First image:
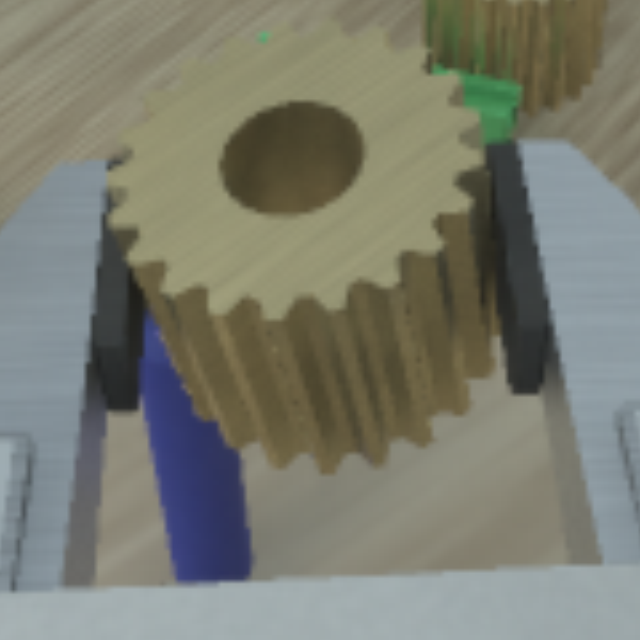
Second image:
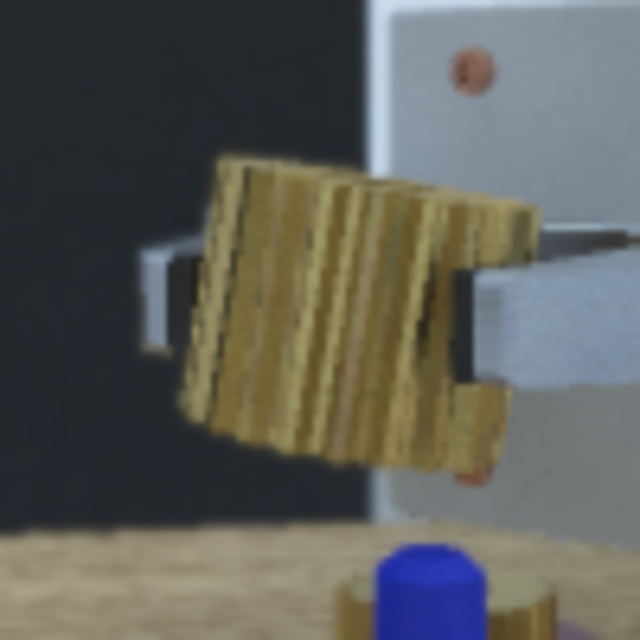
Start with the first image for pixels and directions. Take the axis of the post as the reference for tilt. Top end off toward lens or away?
toward
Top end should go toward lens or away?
away
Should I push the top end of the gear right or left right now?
Right
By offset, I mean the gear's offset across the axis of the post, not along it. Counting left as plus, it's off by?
-14 mm
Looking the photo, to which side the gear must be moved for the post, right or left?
Left
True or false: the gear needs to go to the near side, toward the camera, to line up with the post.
False
